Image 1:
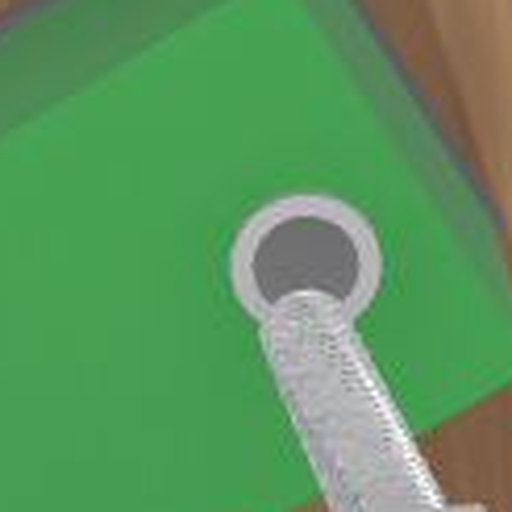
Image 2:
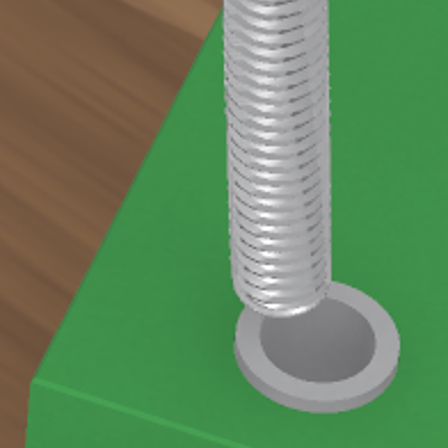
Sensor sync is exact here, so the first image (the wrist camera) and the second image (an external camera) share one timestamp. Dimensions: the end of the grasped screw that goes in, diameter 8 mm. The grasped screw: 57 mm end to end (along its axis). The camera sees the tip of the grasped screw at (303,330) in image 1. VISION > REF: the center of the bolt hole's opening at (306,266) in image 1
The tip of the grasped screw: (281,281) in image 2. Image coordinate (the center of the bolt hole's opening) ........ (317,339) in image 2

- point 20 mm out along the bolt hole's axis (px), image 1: (316,355)
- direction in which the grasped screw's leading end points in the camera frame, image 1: [-0.22, -0.30, 0.93]
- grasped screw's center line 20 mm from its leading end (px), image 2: (277,121)
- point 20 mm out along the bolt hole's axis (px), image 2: (341,164)
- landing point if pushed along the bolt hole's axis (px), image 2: (279,298)
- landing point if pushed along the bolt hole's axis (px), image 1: (303,321)
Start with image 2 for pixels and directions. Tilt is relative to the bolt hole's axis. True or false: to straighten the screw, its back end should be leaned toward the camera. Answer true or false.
false
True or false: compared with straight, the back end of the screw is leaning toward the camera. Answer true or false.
true
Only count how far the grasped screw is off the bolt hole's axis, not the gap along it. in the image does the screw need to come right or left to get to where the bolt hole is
right
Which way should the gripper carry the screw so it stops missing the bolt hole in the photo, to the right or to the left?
It should carry it to the right.
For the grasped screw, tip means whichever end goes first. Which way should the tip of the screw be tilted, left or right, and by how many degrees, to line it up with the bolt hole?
Left, 5 degrees
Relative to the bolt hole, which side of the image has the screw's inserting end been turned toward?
Right
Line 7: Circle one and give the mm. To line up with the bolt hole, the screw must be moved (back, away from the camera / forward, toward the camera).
Forward, toward the camera, 3.8 mm
